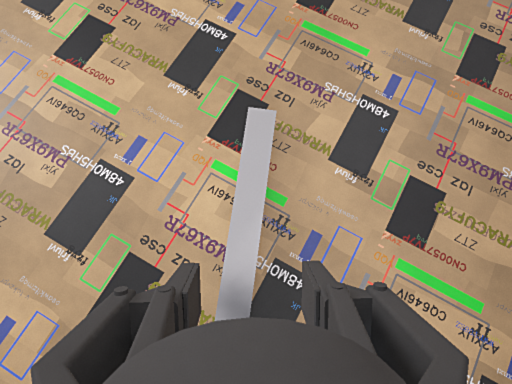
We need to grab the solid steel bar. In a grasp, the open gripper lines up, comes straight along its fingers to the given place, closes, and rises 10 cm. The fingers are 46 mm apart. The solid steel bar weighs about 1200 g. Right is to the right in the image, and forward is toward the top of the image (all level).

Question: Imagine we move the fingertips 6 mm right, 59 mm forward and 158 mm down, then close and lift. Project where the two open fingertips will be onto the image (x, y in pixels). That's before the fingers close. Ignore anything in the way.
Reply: (233, 224) and (281, 223)

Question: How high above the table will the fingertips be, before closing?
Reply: 5 mm

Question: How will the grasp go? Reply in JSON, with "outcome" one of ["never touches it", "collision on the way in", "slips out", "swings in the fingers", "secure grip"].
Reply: {"outcome": "collision on the way in"}
